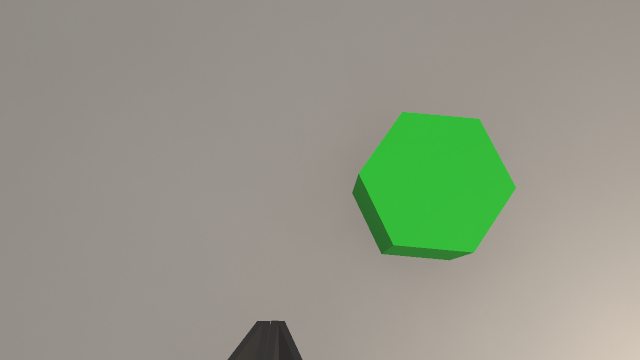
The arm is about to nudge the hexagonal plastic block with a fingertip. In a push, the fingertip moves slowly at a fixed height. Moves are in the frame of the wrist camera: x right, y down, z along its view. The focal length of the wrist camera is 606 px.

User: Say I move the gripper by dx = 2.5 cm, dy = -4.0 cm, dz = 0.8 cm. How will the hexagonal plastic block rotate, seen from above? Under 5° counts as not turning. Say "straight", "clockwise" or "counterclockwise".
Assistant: clockwise

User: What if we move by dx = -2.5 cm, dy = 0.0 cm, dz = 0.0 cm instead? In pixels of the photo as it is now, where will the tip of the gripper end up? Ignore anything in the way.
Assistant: (160, 349)
